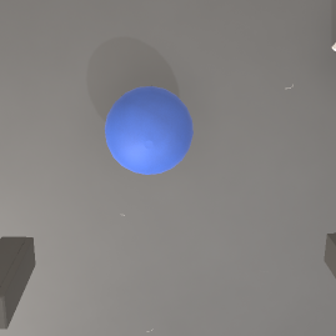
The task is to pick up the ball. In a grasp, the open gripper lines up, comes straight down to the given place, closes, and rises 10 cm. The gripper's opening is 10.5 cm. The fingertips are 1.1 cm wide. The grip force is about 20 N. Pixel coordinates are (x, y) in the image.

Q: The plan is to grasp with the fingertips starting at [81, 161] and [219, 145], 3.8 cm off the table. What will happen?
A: It's held firmly, and lifts cleanly.
